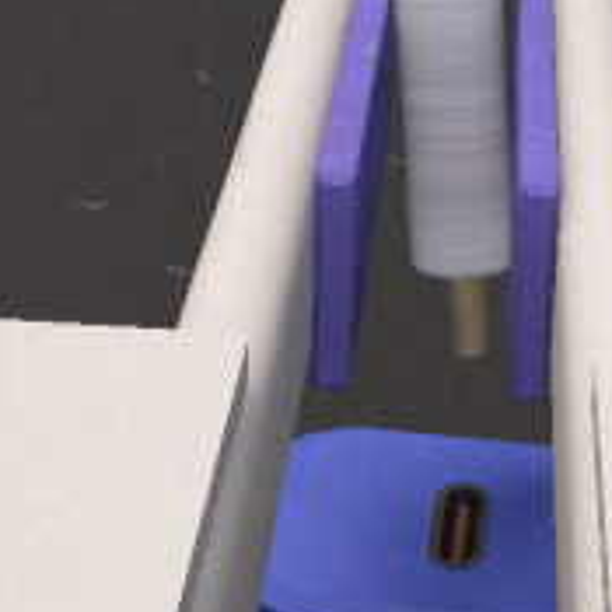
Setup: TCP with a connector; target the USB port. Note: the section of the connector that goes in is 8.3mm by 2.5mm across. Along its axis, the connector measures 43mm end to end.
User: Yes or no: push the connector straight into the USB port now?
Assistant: No. Tilt the connector's back end 6 degrees right and 7 degrees towards the camera, pivoting on its tip. Turn it 3 degrees clockwise, as seen from its back end. Shift the connector 6.8 mm towards the camera. Then slide it straight in.
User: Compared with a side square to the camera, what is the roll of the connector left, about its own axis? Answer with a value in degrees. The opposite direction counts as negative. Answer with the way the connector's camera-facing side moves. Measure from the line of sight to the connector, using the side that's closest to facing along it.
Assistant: +3
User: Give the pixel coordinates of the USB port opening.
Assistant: [460, 524]
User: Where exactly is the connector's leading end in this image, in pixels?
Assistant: [470, 336]
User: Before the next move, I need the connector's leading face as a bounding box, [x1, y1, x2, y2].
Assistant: [453, 314, 487, 360]
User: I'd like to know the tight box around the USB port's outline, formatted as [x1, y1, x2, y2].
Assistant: [438, 489, 481, 562]
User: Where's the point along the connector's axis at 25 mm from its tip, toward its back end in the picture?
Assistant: [451, 24]
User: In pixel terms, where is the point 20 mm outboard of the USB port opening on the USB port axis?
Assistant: [472, 287]
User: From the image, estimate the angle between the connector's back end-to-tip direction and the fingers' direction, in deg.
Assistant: 98 degrees
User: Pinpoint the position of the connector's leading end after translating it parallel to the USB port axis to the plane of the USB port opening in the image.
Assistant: [464, 469]
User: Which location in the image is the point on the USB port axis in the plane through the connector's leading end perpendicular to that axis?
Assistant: [467, 386]
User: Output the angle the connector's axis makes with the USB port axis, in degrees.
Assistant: 10 degrees
